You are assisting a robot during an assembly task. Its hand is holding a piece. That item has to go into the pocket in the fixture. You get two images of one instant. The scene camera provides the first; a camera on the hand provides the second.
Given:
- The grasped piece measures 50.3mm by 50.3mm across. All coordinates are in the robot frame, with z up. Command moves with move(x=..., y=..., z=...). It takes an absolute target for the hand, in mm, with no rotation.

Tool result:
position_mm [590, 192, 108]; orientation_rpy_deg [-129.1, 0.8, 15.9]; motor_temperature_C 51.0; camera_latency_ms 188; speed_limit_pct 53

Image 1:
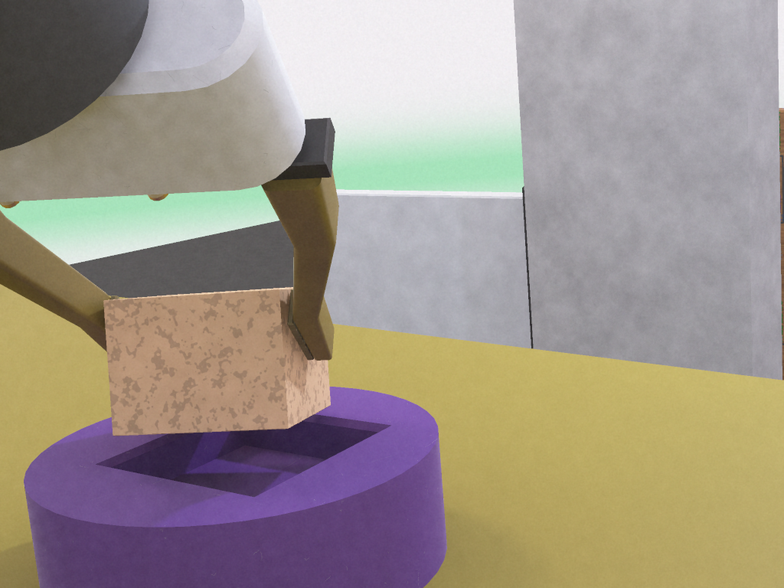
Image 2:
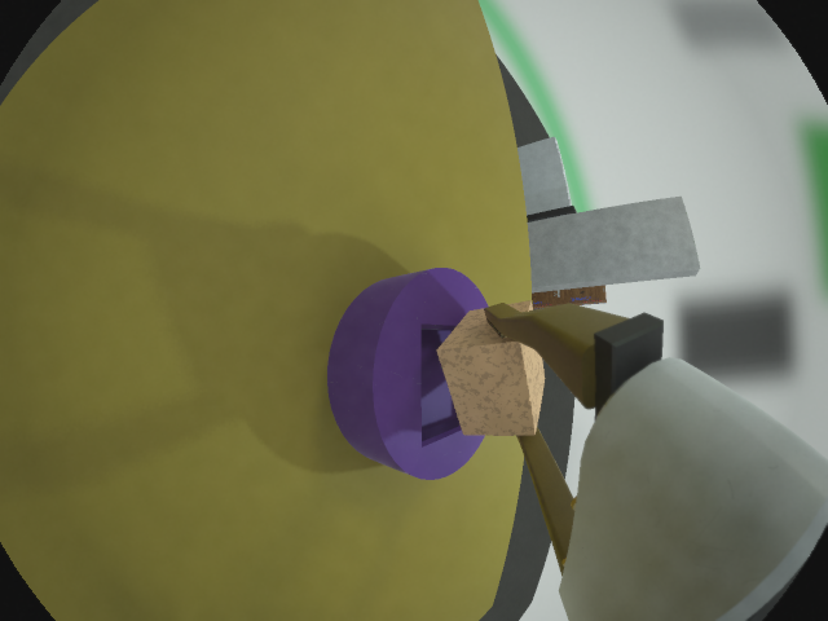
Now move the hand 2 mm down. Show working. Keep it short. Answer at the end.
Now at [590, 192, 108]
Move by [0, 0, -2]
x: 590 + 0 = 590
y: 192 + 0 = 192
z: 108 - 2 = 106
So: move(x=590, y=192, z=106)
